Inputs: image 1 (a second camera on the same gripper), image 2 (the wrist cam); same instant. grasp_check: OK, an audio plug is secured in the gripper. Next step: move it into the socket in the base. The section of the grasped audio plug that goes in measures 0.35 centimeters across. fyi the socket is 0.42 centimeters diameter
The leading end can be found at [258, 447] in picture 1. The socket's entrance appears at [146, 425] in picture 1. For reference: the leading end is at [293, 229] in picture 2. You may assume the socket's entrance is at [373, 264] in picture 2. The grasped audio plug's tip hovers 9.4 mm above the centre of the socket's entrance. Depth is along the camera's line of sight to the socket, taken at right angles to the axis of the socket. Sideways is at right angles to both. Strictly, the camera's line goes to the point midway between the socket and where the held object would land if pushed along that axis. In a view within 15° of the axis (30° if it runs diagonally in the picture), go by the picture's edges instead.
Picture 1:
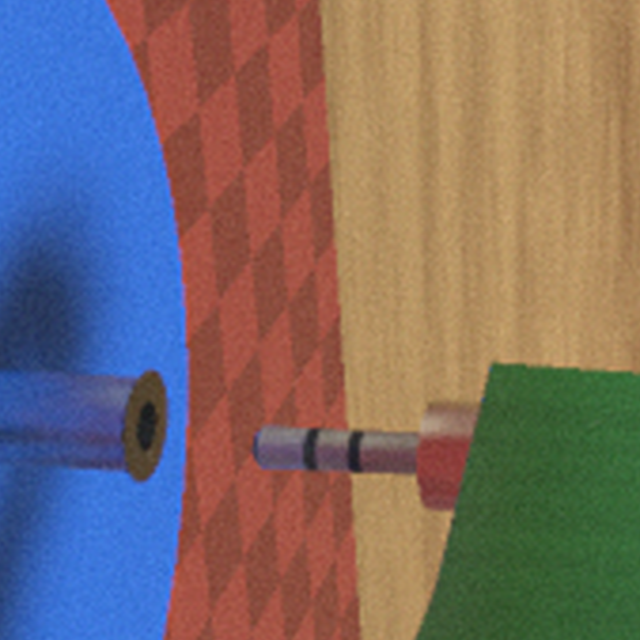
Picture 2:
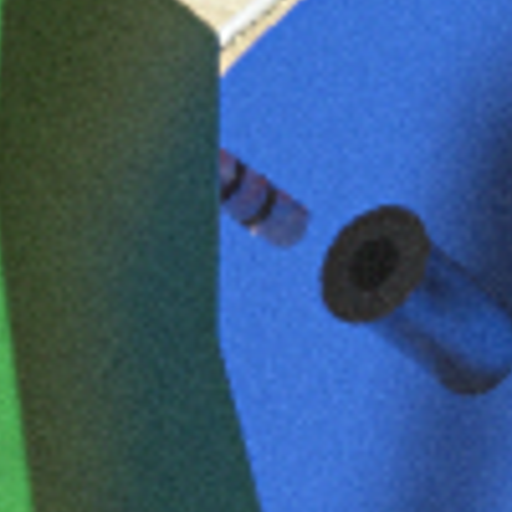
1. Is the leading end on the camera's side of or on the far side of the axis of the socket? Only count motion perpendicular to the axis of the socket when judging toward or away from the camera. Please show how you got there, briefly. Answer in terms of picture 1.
Picture 1: leading end at [258, 447], socket at [146, 425]
Picture 2: leading end at [293, 229], socket at [373, 264]
Let g be the gap along the axis, d the offset away from picture 1's camera, and s the offset downward in picture 1
s ≈ 1.1 mm
In picture 1 it looks 8.3 mm out along the axis: 0.94 g + 0.34 d = 8.3
In picture 2 it looks 1.5 mm across the axis (down is positive): -0.98 d + 0.18 s = 1.5
Solving: g = 9.3 mm, d = -1.3 mm
=> Camera's side
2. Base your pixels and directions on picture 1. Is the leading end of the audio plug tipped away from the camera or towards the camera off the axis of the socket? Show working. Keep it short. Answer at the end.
Leading end at [258, 447]
10 mm back along its center line: [382, 452]
If it were straight, that would be at [384, 456]
The difference has a component of 1.5 px towards the camera
At about 3.01 px/mm, that's 1.5 / 3.01 = 0.5 mm
Its tail end leans asin(0.5 / 10) = 3° that way, so its leading end points away from the camera
=> Away
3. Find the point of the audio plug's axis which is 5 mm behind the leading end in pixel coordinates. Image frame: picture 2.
[248, 198]
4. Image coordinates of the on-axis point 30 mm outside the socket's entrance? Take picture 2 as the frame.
[120, 62]
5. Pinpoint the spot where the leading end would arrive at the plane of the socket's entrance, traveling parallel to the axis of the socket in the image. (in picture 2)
[366, 286]
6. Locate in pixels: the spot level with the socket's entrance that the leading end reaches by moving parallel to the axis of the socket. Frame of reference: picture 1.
[138, 438]
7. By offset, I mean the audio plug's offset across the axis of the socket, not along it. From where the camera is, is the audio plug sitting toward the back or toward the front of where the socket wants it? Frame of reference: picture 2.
front
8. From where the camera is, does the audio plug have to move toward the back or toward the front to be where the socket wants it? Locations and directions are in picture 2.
back
